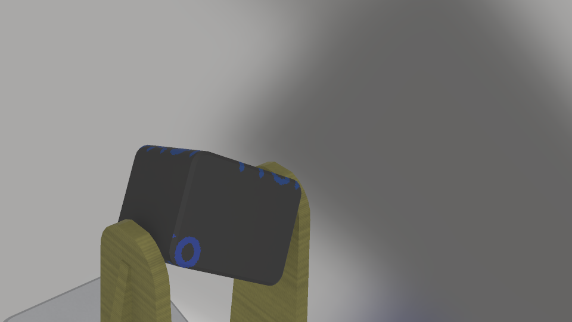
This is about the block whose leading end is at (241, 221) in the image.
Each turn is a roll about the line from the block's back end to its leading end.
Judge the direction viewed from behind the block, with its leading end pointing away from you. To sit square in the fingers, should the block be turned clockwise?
yes
